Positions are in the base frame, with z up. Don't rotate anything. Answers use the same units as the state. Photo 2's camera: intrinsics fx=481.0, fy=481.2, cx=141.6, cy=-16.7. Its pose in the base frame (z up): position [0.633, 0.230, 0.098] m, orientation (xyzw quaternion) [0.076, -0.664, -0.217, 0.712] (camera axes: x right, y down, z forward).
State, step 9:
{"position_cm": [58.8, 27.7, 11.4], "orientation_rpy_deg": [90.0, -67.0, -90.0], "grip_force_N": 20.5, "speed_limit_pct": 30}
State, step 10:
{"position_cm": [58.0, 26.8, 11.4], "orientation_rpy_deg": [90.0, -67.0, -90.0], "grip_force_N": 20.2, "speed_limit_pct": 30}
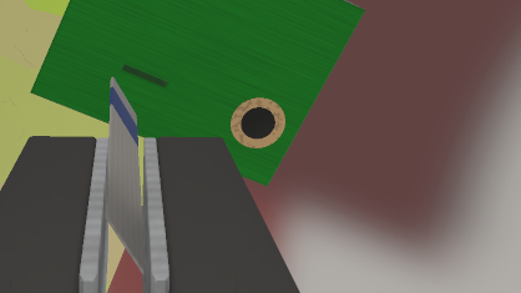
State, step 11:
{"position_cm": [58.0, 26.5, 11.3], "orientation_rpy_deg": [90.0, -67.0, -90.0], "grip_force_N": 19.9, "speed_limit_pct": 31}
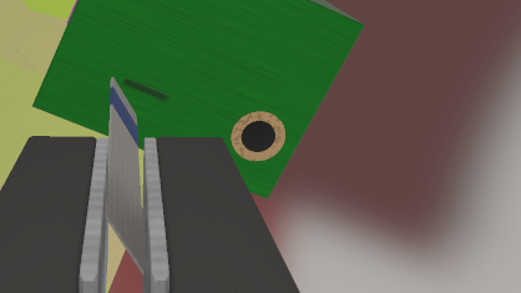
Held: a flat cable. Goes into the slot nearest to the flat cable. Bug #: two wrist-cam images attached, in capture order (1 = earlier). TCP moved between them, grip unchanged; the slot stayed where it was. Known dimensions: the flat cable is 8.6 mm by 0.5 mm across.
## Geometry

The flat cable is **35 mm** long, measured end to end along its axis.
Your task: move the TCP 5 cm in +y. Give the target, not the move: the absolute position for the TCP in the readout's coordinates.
[58.0, 31.5, 11.3]

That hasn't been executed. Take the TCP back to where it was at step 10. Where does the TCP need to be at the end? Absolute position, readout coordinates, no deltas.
[58.0, 26.8, 11.4]
